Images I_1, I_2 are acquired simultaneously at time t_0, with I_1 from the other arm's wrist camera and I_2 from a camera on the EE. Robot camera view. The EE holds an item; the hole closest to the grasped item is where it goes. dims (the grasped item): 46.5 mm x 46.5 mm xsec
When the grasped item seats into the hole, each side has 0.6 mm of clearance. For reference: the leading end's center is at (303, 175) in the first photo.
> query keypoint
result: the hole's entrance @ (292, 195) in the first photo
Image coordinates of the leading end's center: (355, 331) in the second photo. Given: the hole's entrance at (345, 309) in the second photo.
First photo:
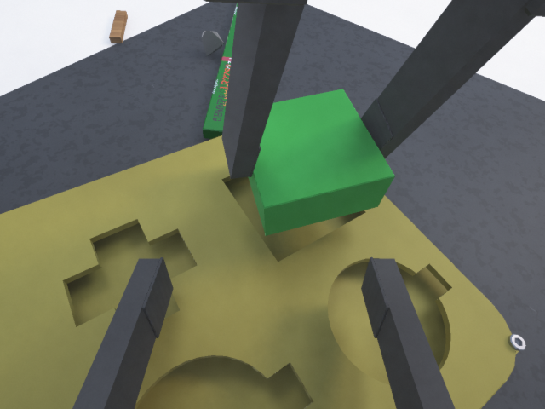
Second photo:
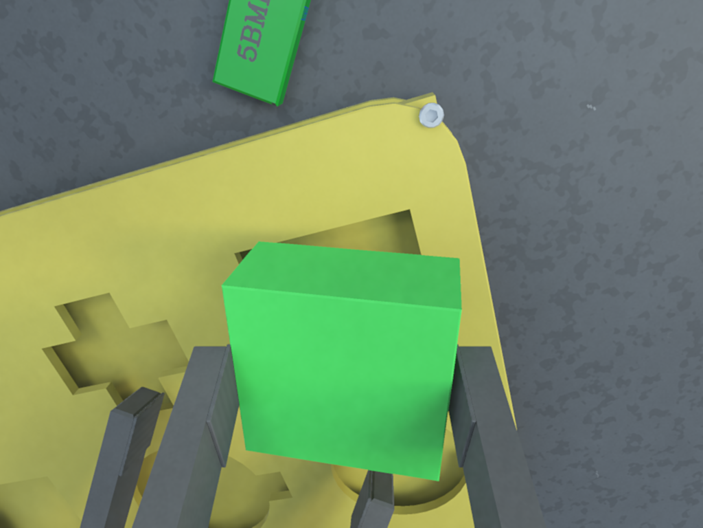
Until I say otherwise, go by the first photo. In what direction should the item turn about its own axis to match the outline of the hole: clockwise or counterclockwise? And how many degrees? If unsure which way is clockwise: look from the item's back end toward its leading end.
Counterclockwise, 17°
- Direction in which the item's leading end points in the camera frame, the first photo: [0.01, 0.51, 0.86]
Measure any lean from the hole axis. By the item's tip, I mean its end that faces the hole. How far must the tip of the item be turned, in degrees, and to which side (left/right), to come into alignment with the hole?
4 degrees, left
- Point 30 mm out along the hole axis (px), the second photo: (334, 380)
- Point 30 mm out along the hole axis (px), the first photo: (304, 148)
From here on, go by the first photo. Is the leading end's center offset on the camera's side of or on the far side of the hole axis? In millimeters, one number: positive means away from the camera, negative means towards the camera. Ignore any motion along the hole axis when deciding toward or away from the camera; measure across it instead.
3
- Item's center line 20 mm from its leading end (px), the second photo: (339, 386)
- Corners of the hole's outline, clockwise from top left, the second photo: (234, 253), (409, 208), (448, 361), (293, 391)
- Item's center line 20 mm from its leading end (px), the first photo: (308, 143)
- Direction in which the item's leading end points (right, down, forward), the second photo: [0.18, -0.46, 0.87]
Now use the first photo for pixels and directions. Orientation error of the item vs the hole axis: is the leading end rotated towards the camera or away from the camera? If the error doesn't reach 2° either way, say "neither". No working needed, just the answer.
Away
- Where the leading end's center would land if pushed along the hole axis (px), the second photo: (358, 306)
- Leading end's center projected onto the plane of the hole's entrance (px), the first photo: (299, 192)
